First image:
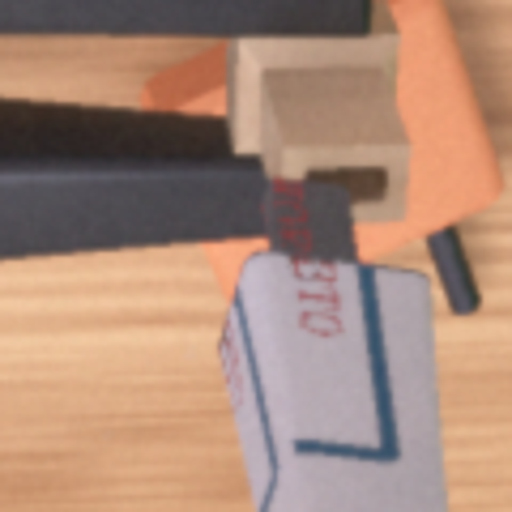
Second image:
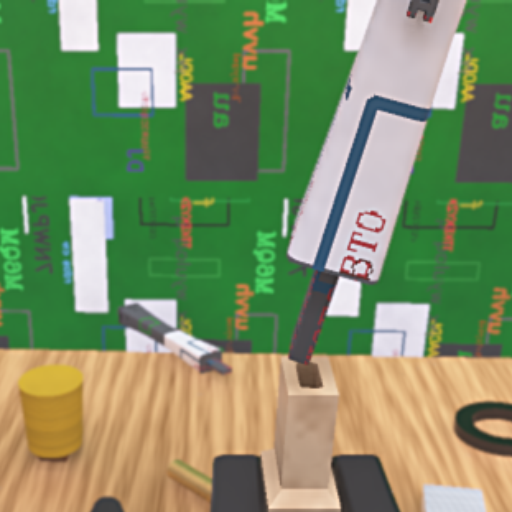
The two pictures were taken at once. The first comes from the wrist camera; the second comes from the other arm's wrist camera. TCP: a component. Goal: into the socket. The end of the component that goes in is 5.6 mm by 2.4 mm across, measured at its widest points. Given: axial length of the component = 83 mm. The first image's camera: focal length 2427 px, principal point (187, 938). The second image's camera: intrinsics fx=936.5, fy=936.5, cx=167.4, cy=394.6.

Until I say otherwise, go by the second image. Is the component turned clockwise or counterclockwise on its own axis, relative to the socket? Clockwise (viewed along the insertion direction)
Clockwise
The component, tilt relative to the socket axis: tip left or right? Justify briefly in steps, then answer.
Tip at (299, 351)
30 mm back along its center line: (392, 79)
If it were straight, that would be at (324, 70)
The difference has a component of 69.4 px right
At about 10.9 px/mm, that's 69.4 / 10.9 = 6.4 mm
Its rear end leans asin(6.4 / 30) = 12° that way, so its tip points left
Final answer: Left
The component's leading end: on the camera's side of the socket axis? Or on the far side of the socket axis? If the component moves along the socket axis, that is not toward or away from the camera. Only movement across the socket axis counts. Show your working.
The second image: tip at (299, 351), socket at (308, 375)
The first image: tip at (305, 195), socket at (345, 185)
Let g be the gap along the axis, d the offset away from the second image's camera, and s the offset to the right in the second image
s ≈ -1.2 mm
In the second image it looks 2.5 mm out along the axis: 0.86 g + 0.5 d = 2.5
In the first image it looks -2.7 mm across the axis (right is positive): 0.88 d - 0.48 s = -2.7
Solving: g = 5.1 mm, d = -3.7 mm
Final answer: Camera's side
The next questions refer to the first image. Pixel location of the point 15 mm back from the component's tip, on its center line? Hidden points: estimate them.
(328, 346)
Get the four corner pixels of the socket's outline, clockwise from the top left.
(304, 168), (388, 165), (386, 202), (302, 205)
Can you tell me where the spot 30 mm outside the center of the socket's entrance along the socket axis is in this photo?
(415, 407)
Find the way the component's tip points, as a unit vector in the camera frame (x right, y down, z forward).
[-0.07, -0.81, 0.58]
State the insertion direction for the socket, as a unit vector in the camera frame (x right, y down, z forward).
[-0.09, -0.67, 0.74]
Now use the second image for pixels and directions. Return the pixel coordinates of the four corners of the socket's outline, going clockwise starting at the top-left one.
(294, 362), (317, 362), (323, 388), (300, 388)
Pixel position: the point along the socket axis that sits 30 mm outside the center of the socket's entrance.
(333, 115)
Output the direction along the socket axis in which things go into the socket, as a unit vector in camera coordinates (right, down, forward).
[0.00, 0.85, 0.53]
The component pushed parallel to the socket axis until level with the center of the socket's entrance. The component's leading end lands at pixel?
(296, 390)
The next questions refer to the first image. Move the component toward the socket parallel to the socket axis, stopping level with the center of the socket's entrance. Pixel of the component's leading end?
(295, 161)
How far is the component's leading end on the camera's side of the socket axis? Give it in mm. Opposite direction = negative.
2.8
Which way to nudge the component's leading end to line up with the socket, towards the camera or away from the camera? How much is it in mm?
2.8 mm away
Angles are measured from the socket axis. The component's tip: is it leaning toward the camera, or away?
toward
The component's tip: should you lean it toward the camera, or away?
away
